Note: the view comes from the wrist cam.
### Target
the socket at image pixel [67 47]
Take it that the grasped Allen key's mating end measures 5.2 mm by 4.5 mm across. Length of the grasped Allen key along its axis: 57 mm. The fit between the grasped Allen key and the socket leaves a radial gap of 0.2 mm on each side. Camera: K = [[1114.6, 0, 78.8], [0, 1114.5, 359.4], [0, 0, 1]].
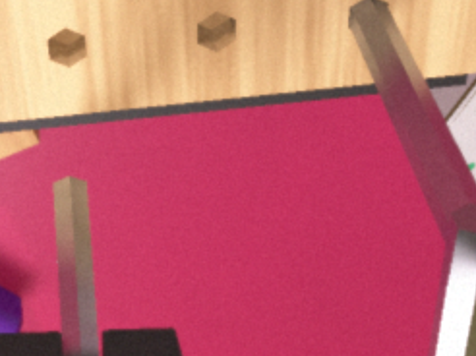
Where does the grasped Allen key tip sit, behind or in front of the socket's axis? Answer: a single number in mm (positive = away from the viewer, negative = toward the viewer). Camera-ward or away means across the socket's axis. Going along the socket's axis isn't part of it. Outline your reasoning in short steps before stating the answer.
Tip at [69, 186], socket at [67, 47]
Gap along the axis ≈ 7.5 mm
Pushed straight in, it lands at [68, 156]
Its miss has a component of 107.9 px away from the viewer
Scale that way ≈ 6.48 px/mm
Offset = 107.9 / 6.48 = 16.7 mm
Final answer: +16.7

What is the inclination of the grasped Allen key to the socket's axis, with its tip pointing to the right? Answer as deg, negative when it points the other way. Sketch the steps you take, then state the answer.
Tip at [69, 186]
20 mm back along its center line: [77, 309]
If it were straight, that would be at [73, 279]
The difference has a component of 2.6 px to the right
At about 7.96 px/mm, that's 2.6 / 7.96 = 0.3 mm
Its back end leans asin(0.3 / 20) = 1° that way, so its tip points to the left
Final answer: -1

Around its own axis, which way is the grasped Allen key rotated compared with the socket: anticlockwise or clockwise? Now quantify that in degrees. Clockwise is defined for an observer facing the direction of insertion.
4° clockwise

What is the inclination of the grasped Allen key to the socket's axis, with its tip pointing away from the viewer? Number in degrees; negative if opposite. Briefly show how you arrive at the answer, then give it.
Tip at [69, 186]
20 mm back along its center line: [77, 309]
If it were straight, that would be at [73, 279]
The difference has a component of 34.1 px away from the viewer
At about 6.1 px/mm, that's 34.1 / 6.1 = 5.6 mm
Its back end leans asin(5.6 / 20) = 16° that way, so its tip points toward the viewer
Final answer: -16

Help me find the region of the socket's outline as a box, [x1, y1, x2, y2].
[47, 28, 87, 66]

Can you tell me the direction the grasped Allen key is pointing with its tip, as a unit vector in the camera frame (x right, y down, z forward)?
[-0.05, -0.86, 0.50]
